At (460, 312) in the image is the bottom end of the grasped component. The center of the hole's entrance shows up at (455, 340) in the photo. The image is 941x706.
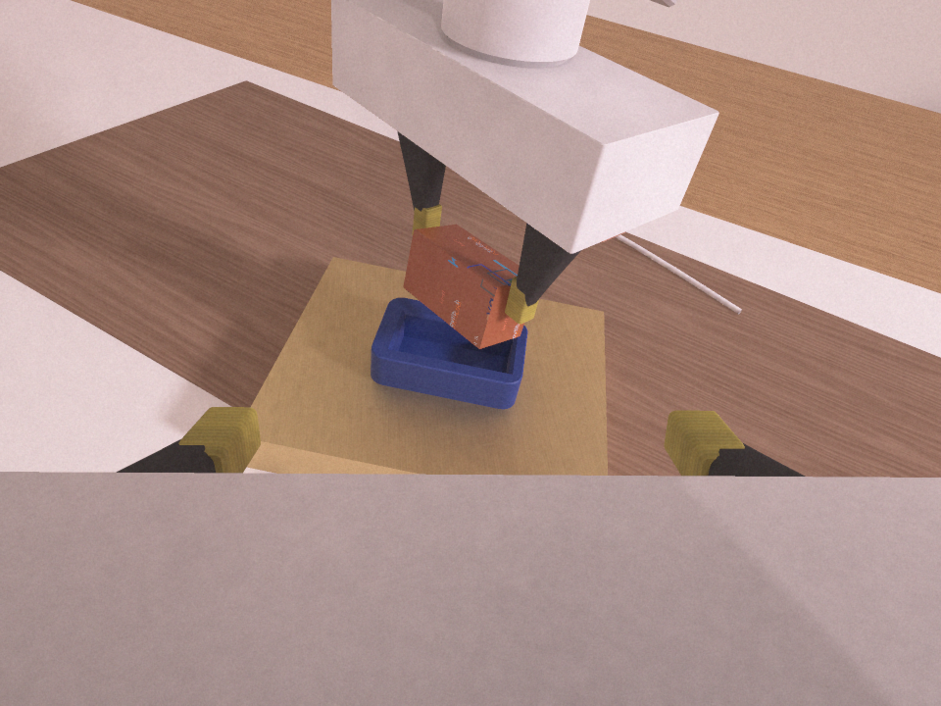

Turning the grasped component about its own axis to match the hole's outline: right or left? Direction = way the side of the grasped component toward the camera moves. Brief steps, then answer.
Across its lower end, its midline runs from (424, 284) to (499, 342)
Matched to the hole, that would run from (403, 297) to (516, 326)
So it's rolled about 42° left
=> Right
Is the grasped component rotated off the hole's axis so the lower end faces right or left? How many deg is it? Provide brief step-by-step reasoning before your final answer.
Lower end at (460, 312)
30 mm back along its center line: (474, 256)
If it were straight, that would be at (468, 261)
The difference has a component of 4.9 px right
At about 2.21 px/mm, that's 4.9 / 2.21 = 2.2 mm
Its tail end leans asin(2.2 / 30) = 4° that way, so its lower end points left
=> Left, 4°
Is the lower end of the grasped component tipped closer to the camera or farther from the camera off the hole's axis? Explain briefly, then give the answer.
Lower end at (460, 312)
30 mm back along its center line: (474, 256)
If it were straight, that would be at (468, 261)
The difference has a component of 7.1 px farther from the camera
At about 1.28 px/mm, that's 7.1 / 1.28 = 5.5 mm
Its tail end leans asin(5.5 / 30) = 11° that way, so its lower end points closer to the camera
=> Closer
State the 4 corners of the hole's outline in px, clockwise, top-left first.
(405, 311), (514, 333), (509, 370), (393, 347)
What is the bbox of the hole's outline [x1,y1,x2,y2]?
[393, 311, 514, 370]
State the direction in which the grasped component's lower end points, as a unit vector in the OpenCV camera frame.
[-0.22, 0.81, 0.55]
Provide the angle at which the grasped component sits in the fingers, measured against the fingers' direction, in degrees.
11°
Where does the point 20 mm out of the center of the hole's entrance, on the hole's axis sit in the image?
(460, 310)
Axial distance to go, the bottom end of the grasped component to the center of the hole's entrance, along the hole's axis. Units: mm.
19.9 mm
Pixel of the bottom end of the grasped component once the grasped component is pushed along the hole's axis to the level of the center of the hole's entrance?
(455, 342)
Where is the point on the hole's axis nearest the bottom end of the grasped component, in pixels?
(460, 310)
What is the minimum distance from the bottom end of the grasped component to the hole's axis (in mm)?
1.3 mm
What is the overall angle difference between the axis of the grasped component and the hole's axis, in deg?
11°
